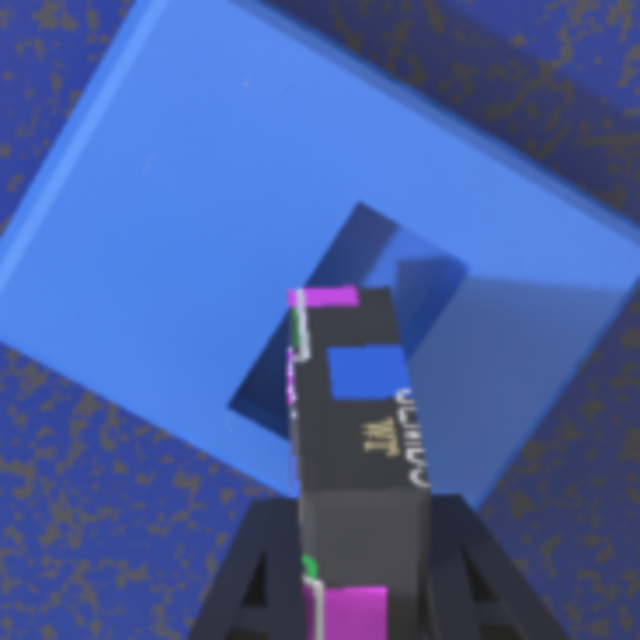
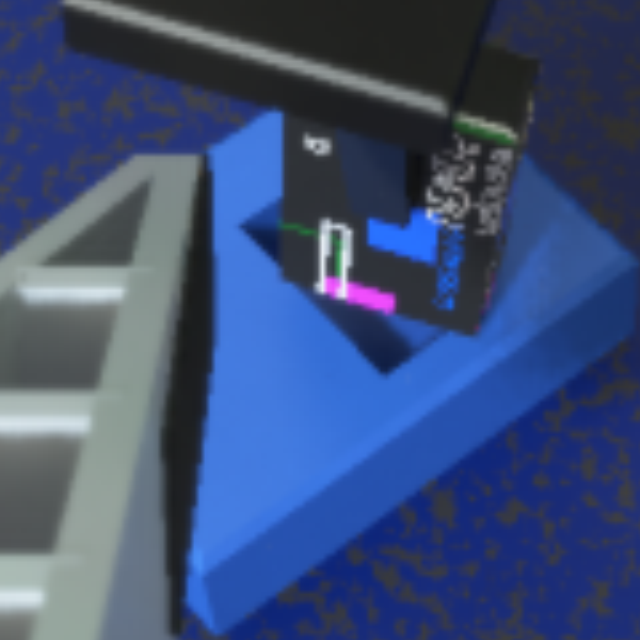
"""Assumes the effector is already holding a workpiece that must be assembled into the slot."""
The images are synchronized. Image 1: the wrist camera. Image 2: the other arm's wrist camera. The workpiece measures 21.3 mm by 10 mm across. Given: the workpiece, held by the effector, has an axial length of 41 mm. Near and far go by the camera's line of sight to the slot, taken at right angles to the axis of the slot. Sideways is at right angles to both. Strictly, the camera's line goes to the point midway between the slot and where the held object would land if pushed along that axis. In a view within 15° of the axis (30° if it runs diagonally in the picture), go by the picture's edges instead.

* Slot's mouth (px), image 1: (347, 338)
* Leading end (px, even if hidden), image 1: (338, 380)
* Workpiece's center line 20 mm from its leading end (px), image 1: (350, 477)
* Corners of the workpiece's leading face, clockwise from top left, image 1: (296, 294), (379, 291), (377, 461), (298, 464)
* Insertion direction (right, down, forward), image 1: [0.01, -0.38, 0.92]
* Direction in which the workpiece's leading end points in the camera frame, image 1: [0.09, -0.50, 0.86]
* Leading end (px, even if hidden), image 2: (391, 272)
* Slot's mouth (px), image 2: (360, 264)
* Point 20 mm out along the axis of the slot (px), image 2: (349, 150)
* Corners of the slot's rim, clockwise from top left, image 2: (237, 225), (338, 157), (487, 304), (384, 377)
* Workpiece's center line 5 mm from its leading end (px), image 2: (393, 250)
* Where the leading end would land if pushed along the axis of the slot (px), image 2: (392, 281)
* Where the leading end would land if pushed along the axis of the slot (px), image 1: (335, 374)

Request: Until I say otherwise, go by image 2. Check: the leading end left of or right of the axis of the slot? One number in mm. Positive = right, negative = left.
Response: 3.1

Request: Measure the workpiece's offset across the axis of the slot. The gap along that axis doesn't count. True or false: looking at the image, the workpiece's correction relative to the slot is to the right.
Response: False

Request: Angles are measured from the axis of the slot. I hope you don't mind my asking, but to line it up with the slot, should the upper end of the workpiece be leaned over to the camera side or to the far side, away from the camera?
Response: Far side

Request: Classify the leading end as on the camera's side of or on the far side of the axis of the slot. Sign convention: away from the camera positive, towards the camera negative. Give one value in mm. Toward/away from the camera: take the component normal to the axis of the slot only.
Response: -2.6

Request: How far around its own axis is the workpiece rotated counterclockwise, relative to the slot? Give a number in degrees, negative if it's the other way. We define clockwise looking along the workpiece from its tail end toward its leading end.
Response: 34

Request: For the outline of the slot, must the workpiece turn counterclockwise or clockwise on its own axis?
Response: Clockwise

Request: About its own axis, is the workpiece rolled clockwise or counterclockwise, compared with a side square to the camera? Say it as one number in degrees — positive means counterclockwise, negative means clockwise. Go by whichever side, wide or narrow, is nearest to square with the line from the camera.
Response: -11

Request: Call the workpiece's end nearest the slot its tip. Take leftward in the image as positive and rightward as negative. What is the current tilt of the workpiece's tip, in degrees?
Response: 5°

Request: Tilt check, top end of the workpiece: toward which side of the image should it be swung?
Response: Left

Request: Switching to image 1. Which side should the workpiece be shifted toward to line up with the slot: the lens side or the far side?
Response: the lens side

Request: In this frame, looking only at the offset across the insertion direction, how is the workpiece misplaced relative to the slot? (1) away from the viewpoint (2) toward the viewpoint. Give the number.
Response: 1

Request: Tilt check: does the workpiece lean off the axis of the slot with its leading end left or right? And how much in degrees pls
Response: 8 deg right

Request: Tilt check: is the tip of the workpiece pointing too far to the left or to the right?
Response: right

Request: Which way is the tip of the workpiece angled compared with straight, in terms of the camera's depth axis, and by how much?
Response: Toward the camera, 5°

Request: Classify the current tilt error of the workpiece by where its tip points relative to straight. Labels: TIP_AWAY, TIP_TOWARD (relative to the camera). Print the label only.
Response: TIP_TOWARD
